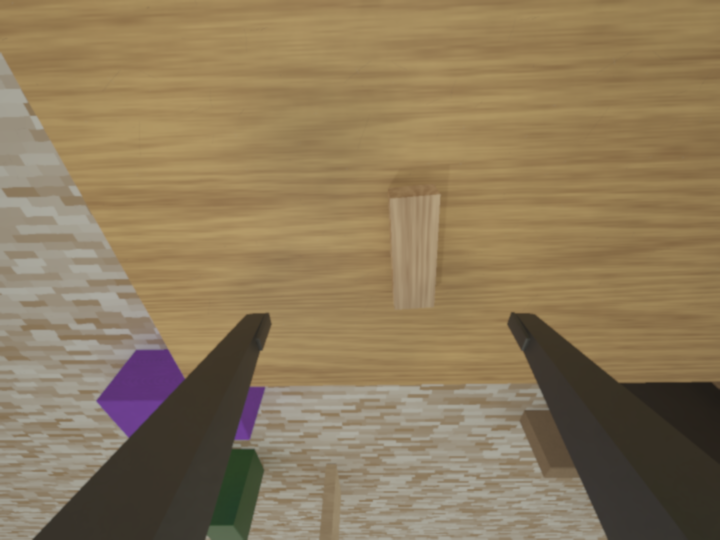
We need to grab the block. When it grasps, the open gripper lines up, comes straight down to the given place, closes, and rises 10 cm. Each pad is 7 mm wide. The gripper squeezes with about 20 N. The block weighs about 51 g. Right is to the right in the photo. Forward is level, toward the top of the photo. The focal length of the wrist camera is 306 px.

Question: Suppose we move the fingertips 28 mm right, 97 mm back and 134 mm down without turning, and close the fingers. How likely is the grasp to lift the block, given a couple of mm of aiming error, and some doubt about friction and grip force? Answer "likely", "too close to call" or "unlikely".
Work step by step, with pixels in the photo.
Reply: Open fingertips: (352, 294) and (454, 294)
Their height above the table: 7 mm
Way in: clear.
The fingers overlap it by 15 mm from their tips.
Width at the pads: 35 mm
Once gripped, the pads press on it head-on.
Weight: about 51 g
Center of mass: (412, 252), 51 mm horizontally from the middle of where it's gripped
The pads can hold that.
Answer: likely

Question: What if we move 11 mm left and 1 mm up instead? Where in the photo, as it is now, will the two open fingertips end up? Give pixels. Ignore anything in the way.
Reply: (242, 320) and (482, 319)

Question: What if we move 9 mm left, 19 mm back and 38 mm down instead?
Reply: (276, 294) and (454, 294)

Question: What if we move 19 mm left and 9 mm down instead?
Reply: (231, 302) and (454, 302)

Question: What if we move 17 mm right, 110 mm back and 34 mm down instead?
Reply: (332, 399) and (469, 399)
